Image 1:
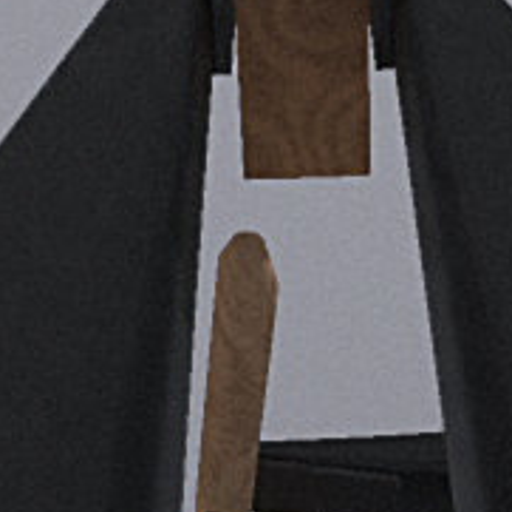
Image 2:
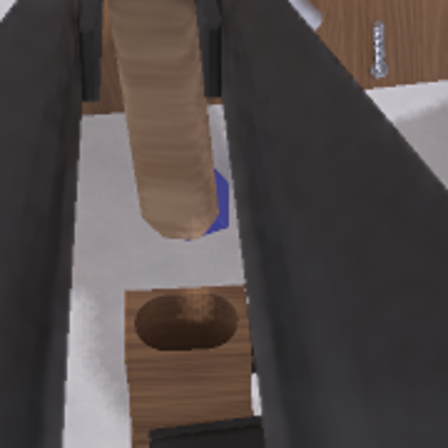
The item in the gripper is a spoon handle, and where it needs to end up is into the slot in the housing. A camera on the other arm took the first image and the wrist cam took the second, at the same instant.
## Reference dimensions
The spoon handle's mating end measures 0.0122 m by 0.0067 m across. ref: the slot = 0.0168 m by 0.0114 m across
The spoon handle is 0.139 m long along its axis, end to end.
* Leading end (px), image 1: (250, 247)
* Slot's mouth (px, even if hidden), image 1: (305, 140)
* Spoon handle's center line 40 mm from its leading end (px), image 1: (226, 471)
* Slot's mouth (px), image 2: (186, 321)
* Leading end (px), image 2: (182, 230)
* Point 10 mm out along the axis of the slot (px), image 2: (184, 286)
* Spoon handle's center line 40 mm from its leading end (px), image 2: (154, 19)
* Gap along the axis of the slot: 14.9 mm
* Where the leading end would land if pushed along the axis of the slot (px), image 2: (185, 285)
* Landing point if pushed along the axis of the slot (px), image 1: (245, 143)
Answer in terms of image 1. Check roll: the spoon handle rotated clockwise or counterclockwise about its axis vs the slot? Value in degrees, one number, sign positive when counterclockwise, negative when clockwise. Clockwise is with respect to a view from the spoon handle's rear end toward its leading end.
-13
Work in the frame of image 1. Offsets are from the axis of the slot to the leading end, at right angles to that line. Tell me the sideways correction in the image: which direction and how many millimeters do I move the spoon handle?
Right, 7.4 mm
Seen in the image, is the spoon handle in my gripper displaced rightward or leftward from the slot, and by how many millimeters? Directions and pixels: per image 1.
Leftward, 7.4 mm
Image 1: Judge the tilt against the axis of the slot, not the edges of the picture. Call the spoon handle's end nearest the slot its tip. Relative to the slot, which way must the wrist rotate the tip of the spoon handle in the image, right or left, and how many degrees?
Left, 8 degrees
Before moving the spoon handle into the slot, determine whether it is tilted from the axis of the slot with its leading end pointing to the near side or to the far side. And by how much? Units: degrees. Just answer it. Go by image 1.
Near side, 3°
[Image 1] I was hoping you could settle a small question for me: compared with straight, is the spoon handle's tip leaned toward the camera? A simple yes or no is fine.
Yes
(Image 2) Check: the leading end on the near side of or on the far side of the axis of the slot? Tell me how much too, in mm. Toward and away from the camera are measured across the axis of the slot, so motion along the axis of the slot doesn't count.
Far side, 7.4 mm
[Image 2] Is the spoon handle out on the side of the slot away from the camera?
Yes
